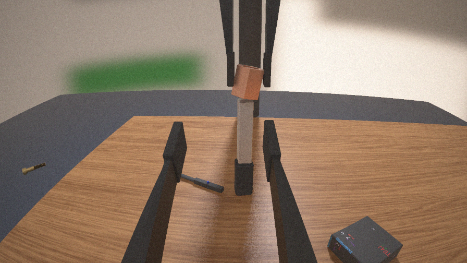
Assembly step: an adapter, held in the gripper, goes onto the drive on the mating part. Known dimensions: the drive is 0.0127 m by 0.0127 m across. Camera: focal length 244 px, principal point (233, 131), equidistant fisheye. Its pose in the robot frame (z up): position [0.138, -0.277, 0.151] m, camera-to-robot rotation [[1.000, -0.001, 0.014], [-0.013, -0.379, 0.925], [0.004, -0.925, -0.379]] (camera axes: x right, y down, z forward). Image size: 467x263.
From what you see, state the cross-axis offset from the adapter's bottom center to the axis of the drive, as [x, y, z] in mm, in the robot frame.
[0.8, 4.3, 0.0]

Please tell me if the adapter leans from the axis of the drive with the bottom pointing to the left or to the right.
left

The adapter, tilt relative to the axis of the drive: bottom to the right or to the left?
left

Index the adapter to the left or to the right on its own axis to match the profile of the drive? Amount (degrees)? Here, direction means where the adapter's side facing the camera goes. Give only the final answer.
right, 13.2°

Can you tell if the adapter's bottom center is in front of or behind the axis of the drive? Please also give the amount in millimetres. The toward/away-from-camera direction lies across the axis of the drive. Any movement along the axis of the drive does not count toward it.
Can't tell exactly from this view: somewhere between 14.0 mm in front and 1.0 mm behind. I'd look again from closer, or from another side.

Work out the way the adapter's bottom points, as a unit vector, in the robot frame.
[-0.19, -0.02, -0.98]

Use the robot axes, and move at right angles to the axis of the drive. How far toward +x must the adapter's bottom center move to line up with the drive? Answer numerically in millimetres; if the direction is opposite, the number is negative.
0.8

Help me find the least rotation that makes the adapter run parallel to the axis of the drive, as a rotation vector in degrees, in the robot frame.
[1, -11, 0]

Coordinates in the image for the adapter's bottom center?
(244, 95)

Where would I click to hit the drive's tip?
(245, 98)

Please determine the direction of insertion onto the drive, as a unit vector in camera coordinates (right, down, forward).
[0.00, 0.93, 0.38]

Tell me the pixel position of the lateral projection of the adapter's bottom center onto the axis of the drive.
(245, 94)

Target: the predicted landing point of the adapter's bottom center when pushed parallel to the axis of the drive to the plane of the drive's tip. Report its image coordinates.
(244, 99)

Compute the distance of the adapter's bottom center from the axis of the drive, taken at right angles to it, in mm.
4.4 mm

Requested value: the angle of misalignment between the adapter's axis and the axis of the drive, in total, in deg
11.0°
